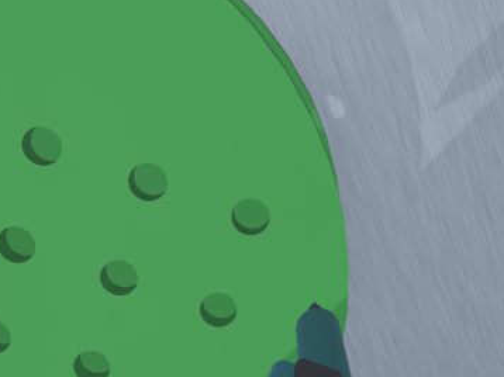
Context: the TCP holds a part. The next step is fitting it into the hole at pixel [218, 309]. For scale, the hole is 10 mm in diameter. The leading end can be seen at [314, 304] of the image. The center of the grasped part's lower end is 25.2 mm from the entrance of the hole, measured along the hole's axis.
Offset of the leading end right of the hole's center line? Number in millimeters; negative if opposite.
+24
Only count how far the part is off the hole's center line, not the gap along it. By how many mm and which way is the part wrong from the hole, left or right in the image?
24 mm right
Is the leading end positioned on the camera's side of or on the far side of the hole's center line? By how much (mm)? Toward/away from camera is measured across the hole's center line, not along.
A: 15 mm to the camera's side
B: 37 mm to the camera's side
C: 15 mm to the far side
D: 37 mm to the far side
A
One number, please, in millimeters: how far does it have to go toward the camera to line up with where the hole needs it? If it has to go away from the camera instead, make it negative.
-15 mm
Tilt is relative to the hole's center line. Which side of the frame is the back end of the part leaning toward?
Right
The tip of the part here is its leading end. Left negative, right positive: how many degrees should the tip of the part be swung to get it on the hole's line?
2°
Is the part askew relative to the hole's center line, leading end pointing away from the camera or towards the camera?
Away
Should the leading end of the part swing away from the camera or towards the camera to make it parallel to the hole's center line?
Towards
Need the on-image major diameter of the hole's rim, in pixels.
37 px
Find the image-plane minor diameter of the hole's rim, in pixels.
34 px
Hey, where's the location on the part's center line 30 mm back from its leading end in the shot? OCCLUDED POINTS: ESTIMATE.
[321, 351]
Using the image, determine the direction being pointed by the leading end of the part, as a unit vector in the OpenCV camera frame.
[-0.06, -0.22, 0.97]
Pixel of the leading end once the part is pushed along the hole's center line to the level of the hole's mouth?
[313, 269]
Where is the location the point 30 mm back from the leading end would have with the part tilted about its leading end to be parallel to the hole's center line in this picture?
[315, 360]
